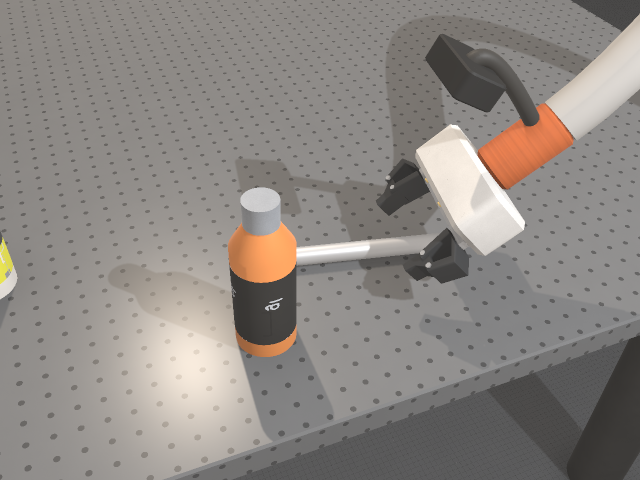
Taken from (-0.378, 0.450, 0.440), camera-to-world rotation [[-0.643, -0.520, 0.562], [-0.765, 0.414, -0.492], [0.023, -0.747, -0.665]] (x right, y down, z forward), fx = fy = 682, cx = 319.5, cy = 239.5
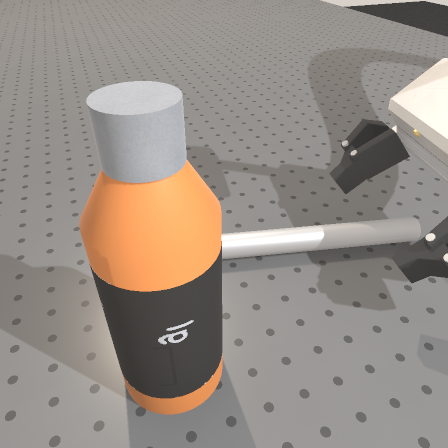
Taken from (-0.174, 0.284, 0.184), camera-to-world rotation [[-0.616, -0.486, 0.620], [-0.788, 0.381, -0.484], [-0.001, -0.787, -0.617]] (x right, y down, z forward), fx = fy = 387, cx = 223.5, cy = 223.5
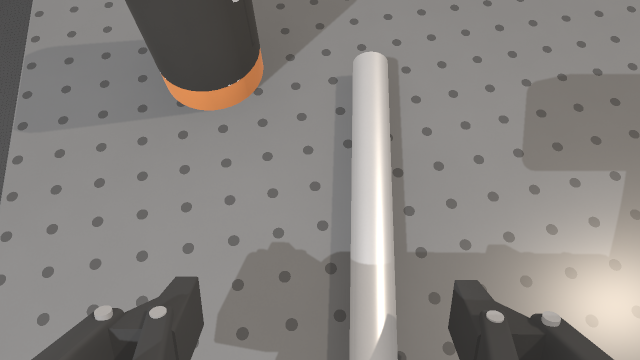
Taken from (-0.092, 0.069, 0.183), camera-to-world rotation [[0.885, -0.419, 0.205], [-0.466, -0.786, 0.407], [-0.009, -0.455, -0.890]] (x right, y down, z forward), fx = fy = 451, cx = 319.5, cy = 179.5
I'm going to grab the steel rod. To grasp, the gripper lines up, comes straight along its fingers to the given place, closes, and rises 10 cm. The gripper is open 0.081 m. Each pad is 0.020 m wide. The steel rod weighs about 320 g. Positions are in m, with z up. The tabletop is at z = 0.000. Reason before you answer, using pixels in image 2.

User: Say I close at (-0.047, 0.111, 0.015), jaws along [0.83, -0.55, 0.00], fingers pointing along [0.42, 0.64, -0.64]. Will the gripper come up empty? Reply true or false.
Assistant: Open fingertips: (295, 198) and (325, 273)
Their height above the table: 0.015 m
Way in: clear.
The fingers overlap it by 0.014 m from their tips.
Width at the pads: 0.017 m
Once gripped, the pads press on it about 5° from head-on.
Weight: about 320 g
Center of mass: (295, 239)
The pads can hold that.
Answer: false
